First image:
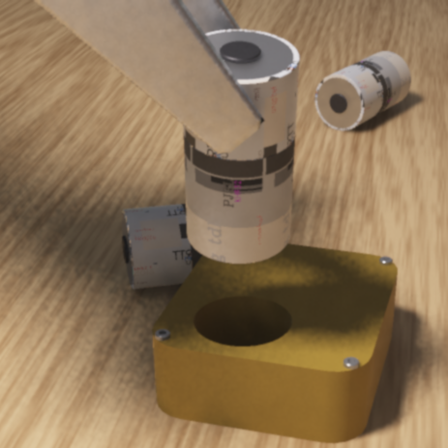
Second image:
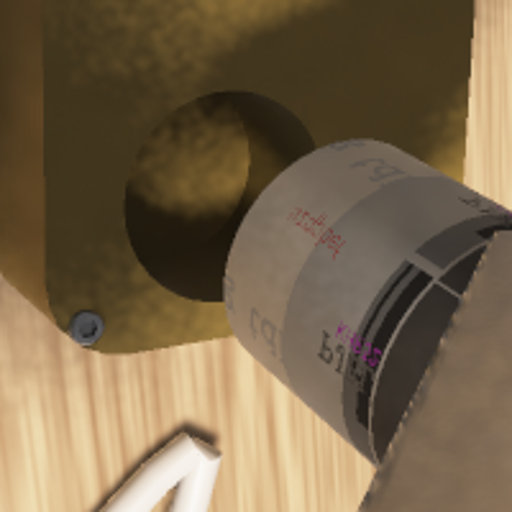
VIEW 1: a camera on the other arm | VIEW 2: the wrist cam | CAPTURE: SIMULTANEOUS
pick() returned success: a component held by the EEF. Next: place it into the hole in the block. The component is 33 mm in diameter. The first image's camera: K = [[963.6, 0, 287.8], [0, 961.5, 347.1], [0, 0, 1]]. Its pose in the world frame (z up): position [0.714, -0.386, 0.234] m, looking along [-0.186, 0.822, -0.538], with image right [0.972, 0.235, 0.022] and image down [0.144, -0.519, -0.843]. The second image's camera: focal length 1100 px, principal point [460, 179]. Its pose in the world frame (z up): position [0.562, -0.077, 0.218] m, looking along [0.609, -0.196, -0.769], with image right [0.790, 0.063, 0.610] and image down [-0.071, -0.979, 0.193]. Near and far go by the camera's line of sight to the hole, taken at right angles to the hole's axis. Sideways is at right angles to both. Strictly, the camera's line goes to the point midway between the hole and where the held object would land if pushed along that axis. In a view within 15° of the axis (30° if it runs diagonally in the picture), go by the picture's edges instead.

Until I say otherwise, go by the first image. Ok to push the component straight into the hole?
Not yet. Tilt the component's rear end 10 degrees further from the camera, pivoting on its tip. Move the component 1.3 mm to the right and 0.5 mm further from the camera. Then slide it straight in.

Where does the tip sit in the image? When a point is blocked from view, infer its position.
[238, 232]

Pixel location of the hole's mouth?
[242, 320]

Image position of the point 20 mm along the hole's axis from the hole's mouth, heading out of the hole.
[242, 268]

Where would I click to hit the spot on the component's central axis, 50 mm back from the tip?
[240, 90]

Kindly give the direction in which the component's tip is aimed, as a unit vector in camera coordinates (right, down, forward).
[-0.04, 0.73, 0.68]

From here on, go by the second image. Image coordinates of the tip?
[335, 257]

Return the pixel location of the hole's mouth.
[229, 198]

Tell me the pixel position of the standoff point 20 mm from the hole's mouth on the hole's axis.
[293, 227]

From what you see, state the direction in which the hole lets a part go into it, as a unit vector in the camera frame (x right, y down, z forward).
[-0.61, -0.19, 0.77]

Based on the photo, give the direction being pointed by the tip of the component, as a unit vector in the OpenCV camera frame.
[-0.64, -0.35, 0.69]

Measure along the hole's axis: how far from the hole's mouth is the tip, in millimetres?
33.0 mm

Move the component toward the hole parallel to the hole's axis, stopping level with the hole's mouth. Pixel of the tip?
[223, 204]

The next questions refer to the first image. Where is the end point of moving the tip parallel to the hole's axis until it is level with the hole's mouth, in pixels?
[239, 321]

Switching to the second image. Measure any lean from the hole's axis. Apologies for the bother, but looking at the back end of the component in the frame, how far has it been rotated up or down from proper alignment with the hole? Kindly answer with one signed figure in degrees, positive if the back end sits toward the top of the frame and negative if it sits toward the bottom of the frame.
-7°

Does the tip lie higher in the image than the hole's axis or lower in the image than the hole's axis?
lower
